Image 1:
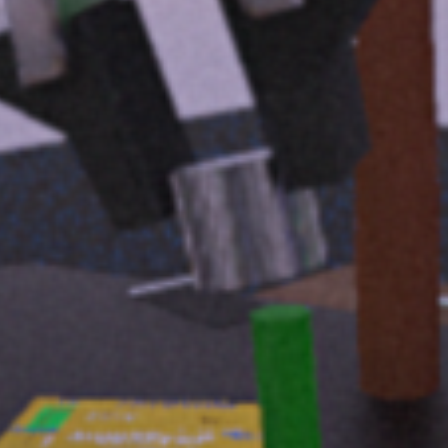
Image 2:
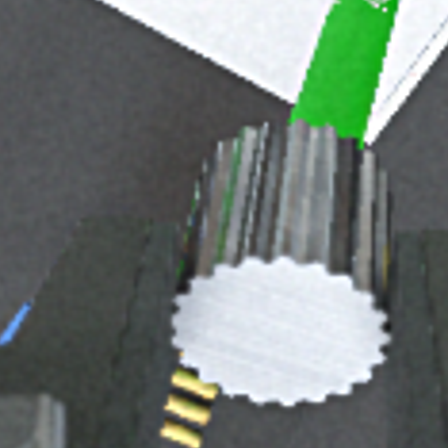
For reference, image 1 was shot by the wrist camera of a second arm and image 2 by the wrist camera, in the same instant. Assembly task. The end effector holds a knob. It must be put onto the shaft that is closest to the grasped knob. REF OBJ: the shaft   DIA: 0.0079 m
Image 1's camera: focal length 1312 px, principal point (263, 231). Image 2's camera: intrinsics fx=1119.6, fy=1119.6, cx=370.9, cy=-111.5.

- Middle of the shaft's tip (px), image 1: (280, 312)
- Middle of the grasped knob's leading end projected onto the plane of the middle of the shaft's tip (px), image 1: (265, 322)
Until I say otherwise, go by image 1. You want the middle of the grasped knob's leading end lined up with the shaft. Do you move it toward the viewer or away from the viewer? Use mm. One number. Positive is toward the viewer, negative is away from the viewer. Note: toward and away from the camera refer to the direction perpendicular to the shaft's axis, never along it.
-4.9
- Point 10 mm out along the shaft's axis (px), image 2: (285, 267)
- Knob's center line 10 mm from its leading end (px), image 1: (244, 196)
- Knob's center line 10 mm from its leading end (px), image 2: (284, 284)
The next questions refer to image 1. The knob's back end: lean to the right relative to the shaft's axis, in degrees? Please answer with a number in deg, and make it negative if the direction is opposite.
-7
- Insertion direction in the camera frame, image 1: [0.08, 0.98, 0.18]
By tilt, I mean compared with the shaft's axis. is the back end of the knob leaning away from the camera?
yes
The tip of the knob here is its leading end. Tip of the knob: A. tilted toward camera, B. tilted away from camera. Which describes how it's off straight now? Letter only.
A
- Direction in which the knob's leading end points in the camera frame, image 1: [0.21, 0.97, 0.11]
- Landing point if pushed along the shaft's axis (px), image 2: (310, 143)
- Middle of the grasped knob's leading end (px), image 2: (295, 192)
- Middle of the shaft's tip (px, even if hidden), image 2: (310, 186)
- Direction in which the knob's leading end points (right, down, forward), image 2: [0.03, -0.50, 0.87]
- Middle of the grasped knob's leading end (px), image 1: (261, 273)
